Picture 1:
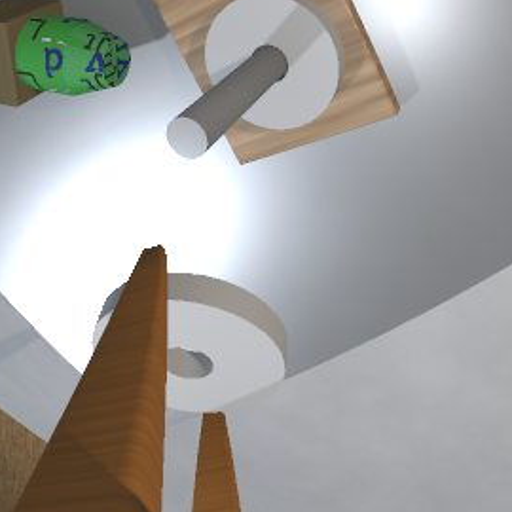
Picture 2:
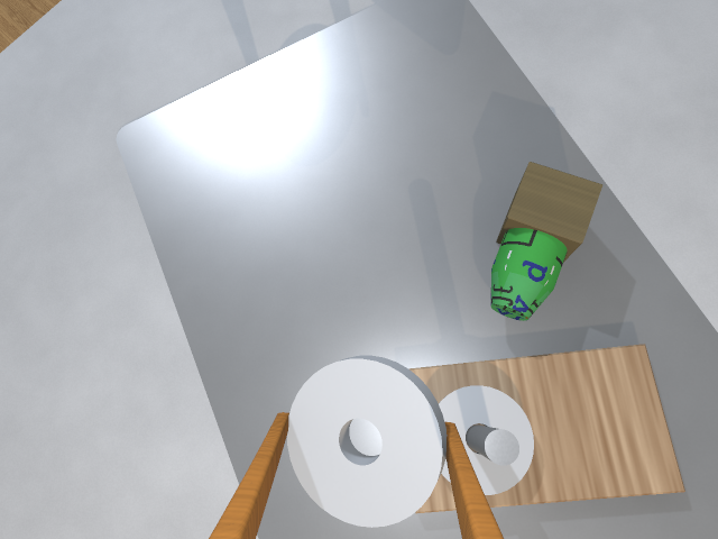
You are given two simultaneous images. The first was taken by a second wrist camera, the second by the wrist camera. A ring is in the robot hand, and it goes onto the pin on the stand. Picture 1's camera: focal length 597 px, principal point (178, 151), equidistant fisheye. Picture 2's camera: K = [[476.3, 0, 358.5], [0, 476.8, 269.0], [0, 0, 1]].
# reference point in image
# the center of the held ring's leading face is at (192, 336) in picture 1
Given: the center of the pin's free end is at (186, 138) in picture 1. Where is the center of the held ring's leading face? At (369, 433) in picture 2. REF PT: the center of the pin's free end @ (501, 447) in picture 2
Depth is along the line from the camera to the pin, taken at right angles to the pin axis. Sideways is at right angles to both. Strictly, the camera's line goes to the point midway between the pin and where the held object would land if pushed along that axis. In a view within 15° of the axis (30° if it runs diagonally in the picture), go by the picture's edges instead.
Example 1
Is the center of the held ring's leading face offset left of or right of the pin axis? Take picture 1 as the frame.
right
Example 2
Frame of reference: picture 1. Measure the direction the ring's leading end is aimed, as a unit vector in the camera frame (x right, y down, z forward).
[0.19, -0.57, 0.80]
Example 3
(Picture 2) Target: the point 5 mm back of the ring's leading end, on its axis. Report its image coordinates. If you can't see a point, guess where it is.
(363, 438)
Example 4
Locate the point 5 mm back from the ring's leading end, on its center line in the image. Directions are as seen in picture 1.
(188, 354)
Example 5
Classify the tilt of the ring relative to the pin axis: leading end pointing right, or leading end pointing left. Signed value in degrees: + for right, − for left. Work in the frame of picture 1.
-18
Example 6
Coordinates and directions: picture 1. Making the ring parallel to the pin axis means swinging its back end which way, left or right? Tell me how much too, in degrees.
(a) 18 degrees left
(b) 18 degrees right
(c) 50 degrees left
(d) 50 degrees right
a
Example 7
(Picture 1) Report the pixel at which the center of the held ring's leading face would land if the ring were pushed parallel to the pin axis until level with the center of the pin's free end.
(232, 279)
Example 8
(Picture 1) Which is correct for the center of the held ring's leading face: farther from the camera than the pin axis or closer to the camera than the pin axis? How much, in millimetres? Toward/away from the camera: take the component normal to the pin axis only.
farther, 24 mm
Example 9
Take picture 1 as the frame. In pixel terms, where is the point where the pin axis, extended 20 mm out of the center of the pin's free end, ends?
(138, 181)
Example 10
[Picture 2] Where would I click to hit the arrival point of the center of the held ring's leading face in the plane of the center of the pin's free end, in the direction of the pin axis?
(376, 430)
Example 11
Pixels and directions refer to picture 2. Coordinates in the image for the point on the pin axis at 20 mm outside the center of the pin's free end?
(514, 452)
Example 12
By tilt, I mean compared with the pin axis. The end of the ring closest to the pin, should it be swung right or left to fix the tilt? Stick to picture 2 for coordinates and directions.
It should be swung left.
